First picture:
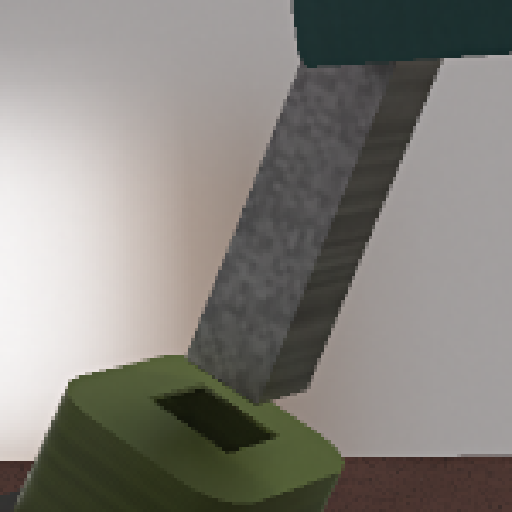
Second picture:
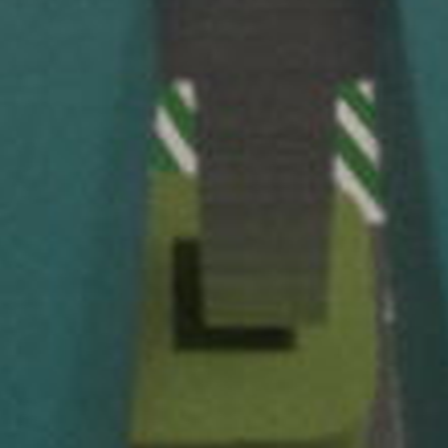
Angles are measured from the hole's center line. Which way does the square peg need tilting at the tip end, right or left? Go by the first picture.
Left
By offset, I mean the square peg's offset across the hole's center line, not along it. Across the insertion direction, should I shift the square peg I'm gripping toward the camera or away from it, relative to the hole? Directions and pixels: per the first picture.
I should shift it toward the camera.
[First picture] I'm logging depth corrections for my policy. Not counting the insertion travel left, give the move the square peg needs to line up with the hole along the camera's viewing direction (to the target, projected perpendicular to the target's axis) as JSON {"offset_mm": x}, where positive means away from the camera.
{"offset_mm": -2.2}
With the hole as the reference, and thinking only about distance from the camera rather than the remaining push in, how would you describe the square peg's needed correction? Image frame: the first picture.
Closer to the camera
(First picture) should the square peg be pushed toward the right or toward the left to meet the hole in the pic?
toward the left
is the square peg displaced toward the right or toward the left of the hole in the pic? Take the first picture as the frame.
toward the right
